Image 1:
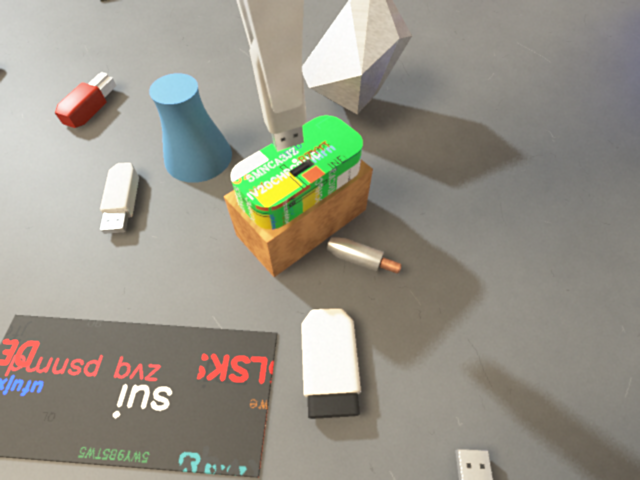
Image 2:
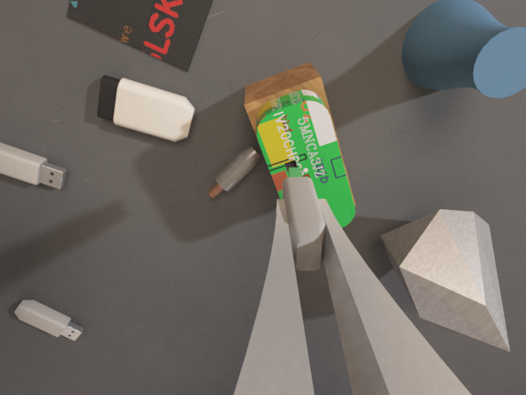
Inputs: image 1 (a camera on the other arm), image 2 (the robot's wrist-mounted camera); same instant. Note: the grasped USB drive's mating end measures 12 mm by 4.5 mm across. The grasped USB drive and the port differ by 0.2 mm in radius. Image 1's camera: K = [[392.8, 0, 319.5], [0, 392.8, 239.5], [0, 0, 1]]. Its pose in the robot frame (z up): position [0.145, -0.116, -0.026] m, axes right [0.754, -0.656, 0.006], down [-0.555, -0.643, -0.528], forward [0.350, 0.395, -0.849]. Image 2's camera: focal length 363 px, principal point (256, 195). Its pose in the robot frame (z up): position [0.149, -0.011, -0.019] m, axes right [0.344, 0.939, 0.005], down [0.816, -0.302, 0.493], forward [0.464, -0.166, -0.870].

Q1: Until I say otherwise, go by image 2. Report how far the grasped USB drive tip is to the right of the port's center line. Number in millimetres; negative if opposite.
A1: -0.6
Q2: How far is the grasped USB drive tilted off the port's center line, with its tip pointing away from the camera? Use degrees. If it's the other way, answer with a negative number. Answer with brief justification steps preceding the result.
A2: If it were straight, the grasped USB drive would be seen about 28° from end-on
It's seen about 25° from end-on
Its rear end leans 28 - 25 = 3° nearer to the camera, so its tip points further from the camera
Answer: 3
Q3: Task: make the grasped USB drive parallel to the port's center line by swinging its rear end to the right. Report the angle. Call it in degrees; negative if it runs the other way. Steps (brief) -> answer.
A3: Tip at (294, 182)
30 mm back along its center line: (302, 222)
If it were straight, that would be at (303, 227)
The difference has a component of 0.3 px to the left
At about 3.28 px/mm, that's 0.3 / 3.28 = 0.1 mm
Its rear end leans asin(0.1 / 30) = 0° that way
Answer: 0
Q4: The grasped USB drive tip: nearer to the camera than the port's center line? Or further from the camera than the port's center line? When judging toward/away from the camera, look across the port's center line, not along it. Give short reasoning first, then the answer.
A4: Image 2: tip at (294, 182), port at (293, 173)
Image 1: tip at (289, 143), port at (301, 167)
Let g be the gap along the axis, d the offset away from image 2's camera, and s the offset to the right in image 2
s ≈ -0.6 mm
In image 2 it looks 3.1 mm out along the axis: 0.45 g + 0.89 d = 3.1
In image 1 it looks 9.9 mm out along the axis: 0.67 g + 0.38 d + 0.63 s = 9.9
Solving: g = 18.7 mm, d = -6.0 mm
Answer: nearer
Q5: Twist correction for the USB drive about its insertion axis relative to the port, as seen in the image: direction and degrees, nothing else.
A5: counterclockwise 19°
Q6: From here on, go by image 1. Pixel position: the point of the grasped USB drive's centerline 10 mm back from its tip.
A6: (286, 125)
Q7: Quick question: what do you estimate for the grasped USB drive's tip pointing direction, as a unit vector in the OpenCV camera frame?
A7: [0.04, 0.50, 0.87]
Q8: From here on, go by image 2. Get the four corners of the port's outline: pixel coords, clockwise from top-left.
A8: (284, 163), (295, 159), (303, 183), (292, 187)
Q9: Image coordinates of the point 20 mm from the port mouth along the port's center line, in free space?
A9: (298, 196)
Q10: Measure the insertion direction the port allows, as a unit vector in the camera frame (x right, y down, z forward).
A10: [0.00, -0.49, 0.87]
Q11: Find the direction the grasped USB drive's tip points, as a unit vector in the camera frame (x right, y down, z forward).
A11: [0.01, -0.45, 0.89]
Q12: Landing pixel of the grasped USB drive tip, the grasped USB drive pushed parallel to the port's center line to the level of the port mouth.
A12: (289, 161)
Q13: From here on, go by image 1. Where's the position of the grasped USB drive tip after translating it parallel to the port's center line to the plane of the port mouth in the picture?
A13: (291, 174)
